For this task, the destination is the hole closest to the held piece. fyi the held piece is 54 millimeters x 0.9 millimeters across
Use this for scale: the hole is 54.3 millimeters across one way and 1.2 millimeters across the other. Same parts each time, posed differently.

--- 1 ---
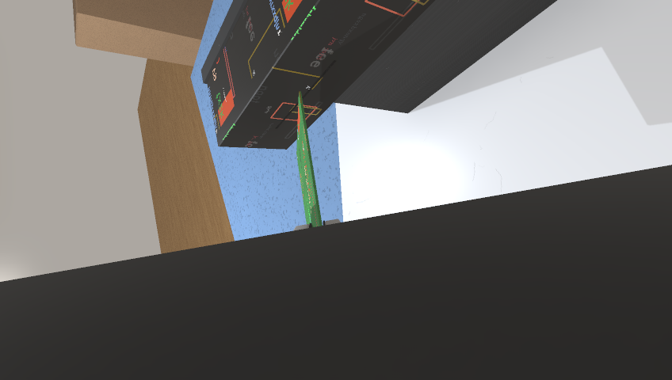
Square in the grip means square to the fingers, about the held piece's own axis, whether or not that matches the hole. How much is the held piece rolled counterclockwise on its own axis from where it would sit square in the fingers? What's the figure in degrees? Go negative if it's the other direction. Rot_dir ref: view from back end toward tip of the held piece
-9
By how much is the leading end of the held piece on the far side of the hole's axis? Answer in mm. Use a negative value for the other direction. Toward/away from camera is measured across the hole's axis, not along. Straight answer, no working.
6.9
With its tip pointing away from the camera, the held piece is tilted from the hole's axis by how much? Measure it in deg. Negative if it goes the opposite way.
4
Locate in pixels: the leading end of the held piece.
x=298, y=126
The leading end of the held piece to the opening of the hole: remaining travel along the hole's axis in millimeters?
9.7 mm

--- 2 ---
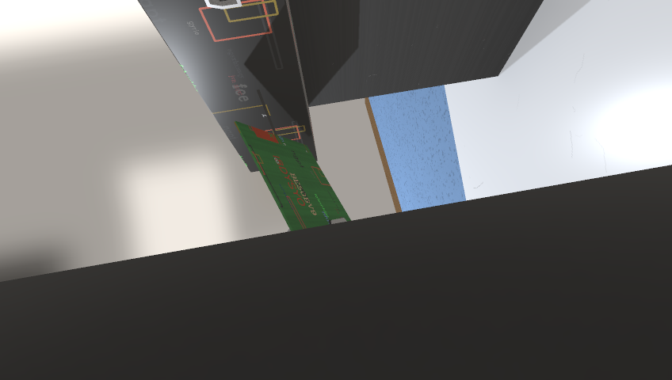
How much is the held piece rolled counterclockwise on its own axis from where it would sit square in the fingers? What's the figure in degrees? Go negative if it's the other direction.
28
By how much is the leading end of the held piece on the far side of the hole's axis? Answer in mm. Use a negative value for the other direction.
-2.6
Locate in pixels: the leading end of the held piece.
x=275, y=135
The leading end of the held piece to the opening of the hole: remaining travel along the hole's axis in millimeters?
7.6 mm

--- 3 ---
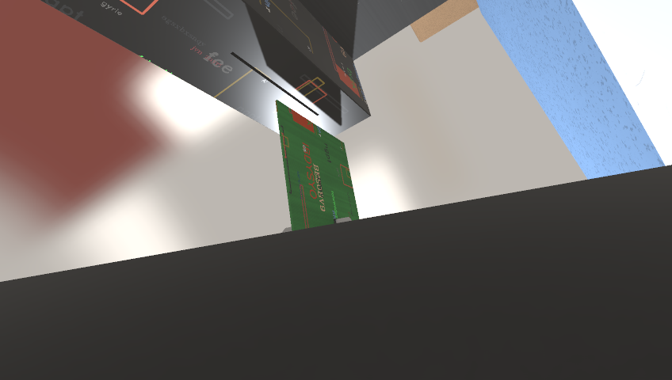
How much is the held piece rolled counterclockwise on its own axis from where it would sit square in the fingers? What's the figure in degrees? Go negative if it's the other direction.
30
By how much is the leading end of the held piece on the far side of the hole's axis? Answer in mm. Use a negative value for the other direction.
20.7
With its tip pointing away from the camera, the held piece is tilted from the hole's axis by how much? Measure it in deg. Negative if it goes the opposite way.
-4
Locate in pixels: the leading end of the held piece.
x=314, y=124
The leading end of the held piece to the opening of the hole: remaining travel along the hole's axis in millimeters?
6.5 mm

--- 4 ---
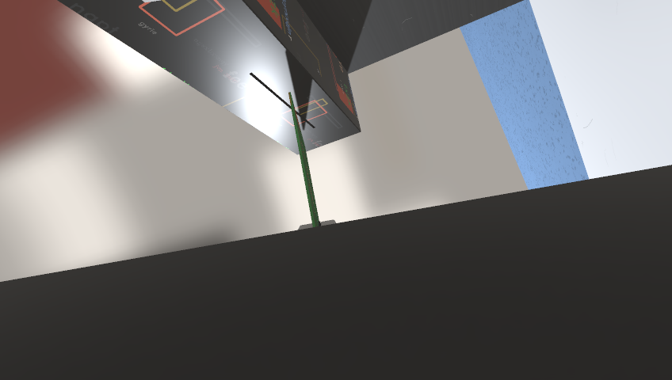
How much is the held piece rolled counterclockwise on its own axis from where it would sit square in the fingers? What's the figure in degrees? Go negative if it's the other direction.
0
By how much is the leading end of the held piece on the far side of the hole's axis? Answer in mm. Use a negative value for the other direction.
6.2
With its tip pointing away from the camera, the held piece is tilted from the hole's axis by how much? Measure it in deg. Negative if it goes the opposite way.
-2
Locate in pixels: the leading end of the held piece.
x=298, y=123
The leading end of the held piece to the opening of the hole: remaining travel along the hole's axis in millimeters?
6.6 mm

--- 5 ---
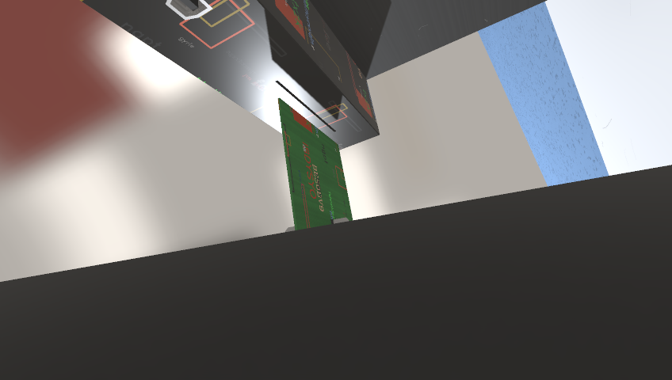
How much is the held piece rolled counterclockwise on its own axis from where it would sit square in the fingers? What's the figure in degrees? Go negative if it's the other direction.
24
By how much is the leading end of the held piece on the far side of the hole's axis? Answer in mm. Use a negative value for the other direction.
0.1
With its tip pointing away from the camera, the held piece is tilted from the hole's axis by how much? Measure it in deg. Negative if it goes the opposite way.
0
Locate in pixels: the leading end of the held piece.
x=312, y=124
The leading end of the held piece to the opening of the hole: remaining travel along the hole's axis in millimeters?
8.0 mm

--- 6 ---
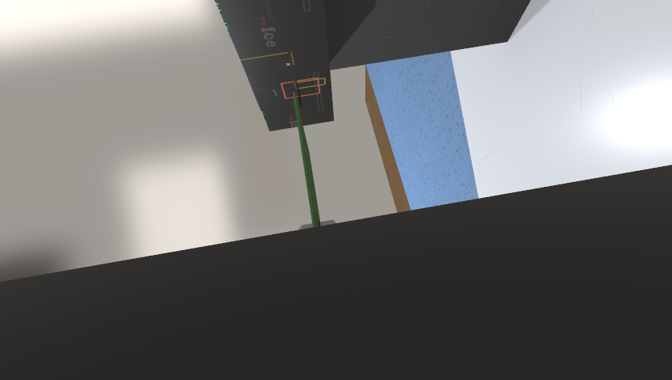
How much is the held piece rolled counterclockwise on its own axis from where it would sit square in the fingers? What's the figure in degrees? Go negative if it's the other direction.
0
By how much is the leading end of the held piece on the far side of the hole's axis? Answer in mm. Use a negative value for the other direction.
0.0
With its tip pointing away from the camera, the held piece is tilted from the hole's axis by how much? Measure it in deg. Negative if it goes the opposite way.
0
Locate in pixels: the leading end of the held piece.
x=302, y=126
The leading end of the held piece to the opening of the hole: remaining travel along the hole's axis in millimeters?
29.3 mm
